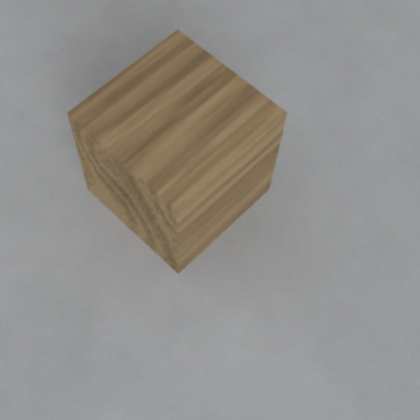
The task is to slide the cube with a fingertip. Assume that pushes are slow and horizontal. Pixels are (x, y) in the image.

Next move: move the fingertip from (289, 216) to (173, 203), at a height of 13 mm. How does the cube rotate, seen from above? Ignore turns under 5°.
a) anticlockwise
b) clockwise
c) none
b
